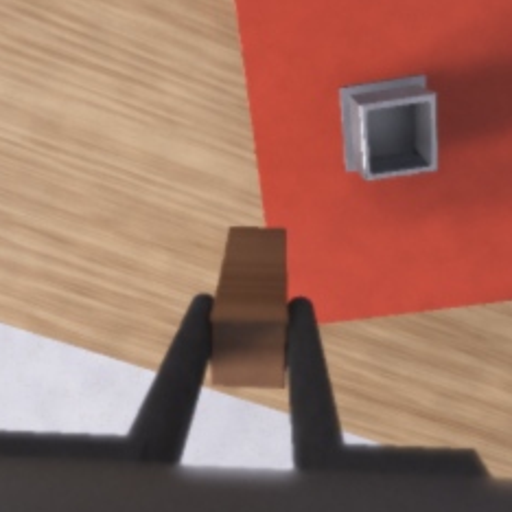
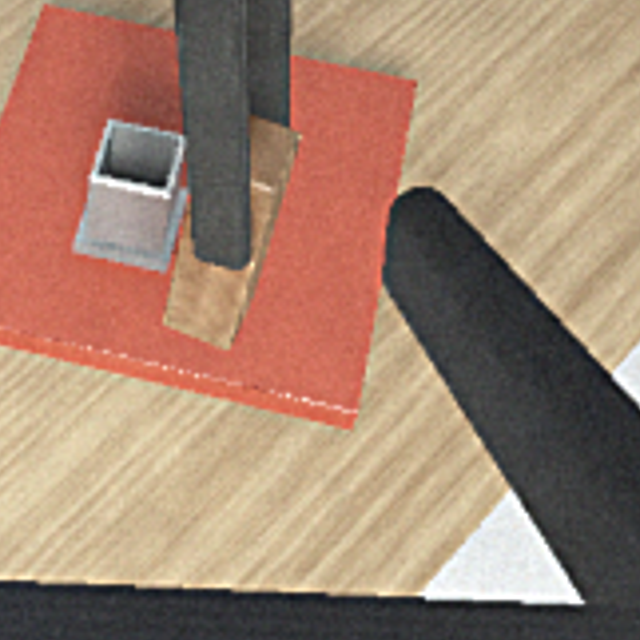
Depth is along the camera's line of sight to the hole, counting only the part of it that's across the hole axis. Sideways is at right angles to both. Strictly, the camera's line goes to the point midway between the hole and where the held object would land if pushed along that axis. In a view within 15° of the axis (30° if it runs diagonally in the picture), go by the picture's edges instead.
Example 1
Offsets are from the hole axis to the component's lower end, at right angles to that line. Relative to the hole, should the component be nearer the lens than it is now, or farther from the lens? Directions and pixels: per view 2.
Farther
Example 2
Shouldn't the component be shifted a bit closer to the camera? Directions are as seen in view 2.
No
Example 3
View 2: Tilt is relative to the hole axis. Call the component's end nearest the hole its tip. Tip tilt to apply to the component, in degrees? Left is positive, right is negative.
-2°
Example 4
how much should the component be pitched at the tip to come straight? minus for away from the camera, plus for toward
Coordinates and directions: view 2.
+2°
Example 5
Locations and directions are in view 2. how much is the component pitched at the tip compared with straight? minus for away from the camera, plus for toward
-2°
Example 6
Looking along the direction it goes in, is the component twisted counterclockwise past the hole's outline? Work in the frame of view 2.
No.
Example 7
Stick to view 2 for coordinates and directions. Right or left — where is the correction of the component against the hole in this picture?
Left
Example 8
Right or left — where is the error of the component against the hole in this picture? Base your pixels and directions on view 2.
Right
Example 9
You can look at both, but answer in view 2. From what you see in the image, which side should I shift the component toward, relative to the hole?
The left
